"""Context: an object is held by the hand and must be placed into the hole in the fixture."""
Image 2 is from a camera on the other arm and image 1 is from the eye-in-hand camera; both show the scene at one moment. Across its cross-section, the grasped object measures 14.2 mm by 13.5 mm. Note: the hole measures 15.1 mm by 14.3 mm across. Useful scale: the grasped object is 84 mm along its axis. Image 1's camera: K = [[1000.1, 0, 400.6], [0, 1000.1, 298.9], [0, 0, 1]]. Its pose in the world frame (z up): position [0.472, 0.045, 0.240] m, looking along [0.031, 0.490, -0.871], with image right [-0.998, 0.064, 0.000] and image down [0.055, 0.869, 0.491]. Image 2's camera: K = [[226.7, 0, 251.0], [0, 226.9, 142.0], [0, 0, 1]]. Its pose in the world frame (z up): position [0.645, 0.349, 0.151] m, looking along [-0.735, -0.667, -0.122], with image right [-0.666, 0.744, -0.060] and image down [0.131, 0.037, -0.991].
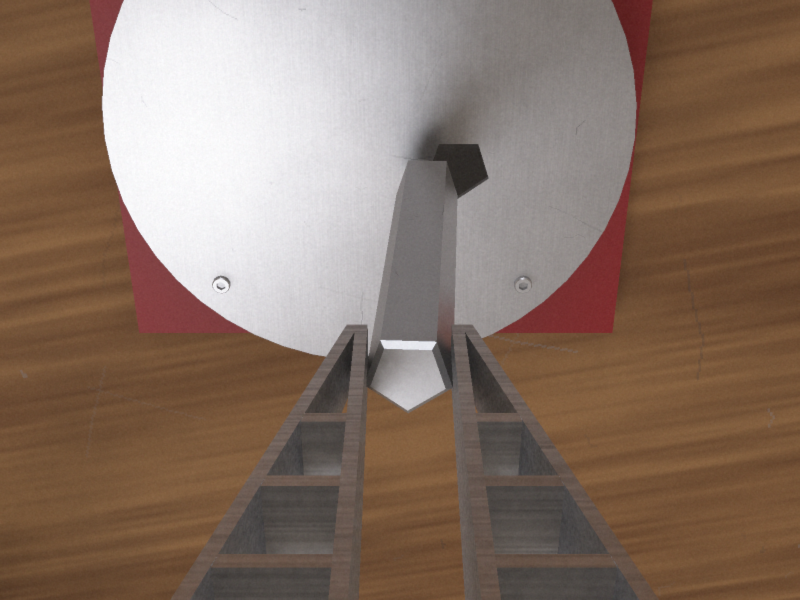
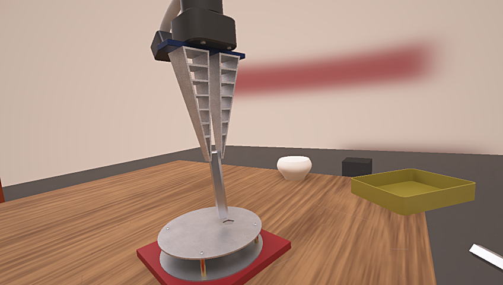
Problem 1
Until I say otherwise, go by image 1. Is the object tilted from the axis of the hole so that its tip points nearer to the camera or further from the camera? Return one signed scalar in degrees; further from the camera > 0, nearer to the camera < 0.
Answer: 2.2
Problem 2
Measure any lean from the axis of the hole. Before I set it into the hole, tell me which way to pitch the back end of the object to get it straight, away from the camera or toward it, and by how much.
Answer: Away from the camera by 2.2°
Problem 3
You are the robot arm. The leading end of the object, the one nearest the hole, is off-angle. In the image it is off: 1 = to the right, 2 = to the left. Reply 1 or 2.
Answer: 1
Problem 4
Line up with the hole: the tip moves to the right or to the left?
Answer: right
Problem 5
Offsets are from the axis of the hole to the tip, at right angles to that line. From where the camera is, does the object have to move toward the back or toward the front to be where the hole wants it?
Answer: back
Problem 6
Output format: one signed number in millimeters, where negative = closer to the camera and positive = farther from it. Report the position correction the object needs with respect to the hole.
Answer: 1.0
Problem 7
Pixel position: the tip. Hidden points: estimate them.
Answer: [427, 184]
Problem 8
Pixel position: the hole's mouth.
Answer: [457, 169]
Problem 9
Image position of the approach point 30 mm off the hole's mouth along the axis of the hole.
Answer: [464, 222]
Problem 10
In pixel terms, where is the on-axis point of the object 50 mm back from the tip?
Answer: [417, 279]
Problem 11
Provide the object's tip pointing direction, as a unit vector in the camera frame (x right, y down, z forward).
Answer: [0.06, -0.46, 0.89]
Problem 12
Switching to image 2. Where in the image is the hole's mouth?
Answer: [228, 222]
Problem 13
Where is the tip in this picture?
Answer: [223, 217]
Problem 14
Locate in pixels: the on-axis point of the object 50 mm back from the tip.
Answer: [217, 178]
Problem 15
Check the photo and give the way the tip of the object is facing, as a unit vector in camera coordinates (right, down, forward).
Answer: [0.12, 0.98, 0.14]
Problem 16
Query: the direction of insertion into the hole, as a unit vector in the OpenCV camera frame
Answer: [0.06, 0.99, 0.12]
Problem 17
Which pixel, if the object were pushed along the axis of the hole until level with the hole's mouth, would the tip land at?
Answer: [223, 224]
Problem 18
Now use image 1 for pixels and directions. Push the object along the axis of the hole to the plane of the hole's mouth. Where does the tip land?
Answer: [426, 168]
